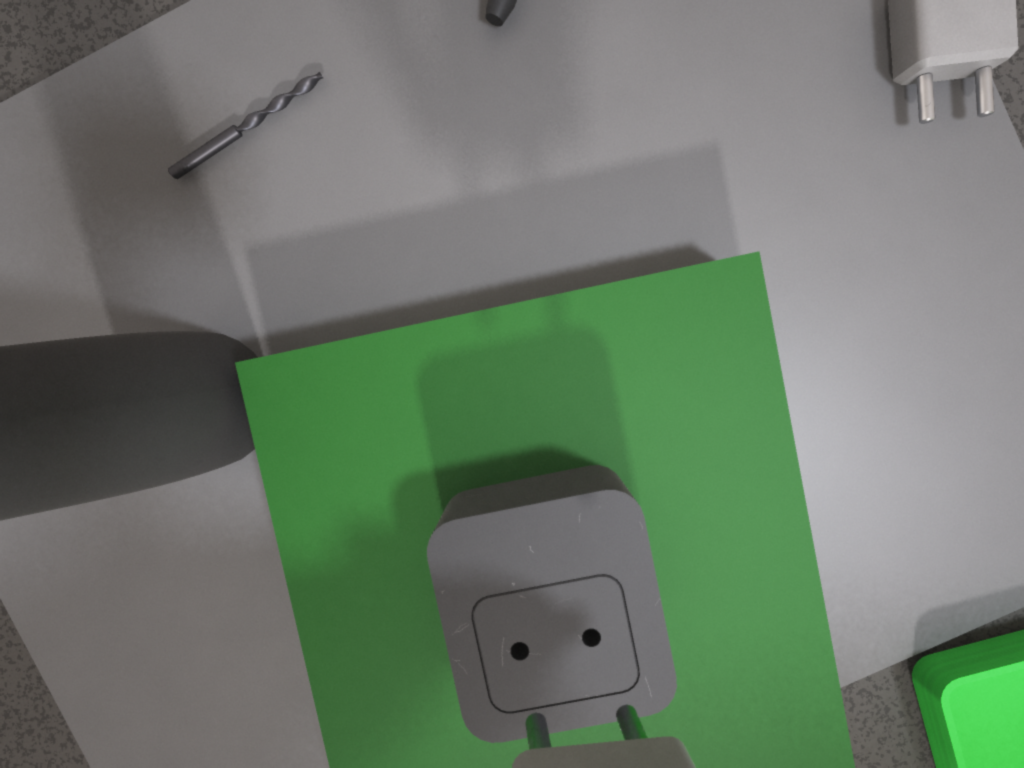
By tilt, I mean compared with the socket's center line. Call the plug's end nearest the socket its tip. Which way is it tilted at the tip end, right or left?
left

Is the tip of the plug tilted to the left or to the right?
The tip is tilted to the left.

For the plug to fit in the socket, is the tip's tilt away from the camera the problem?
No

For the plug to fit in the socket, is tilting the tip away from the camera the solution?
Yes

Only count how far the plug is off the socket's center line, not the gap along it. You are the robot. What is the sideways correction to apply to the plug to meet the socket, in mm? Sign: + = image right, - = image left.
-3.8 mm

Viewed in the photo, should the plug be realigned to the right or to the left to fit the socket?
Left

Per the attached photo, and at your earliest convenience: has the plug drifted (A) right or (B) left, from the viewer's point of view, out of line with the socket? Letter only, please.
A

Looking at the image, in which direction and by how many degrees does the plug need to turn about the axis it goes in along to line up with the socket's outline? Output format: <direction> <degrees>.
counterclockwise 10

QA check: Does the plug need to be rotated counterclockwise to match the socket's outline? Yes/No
Yes
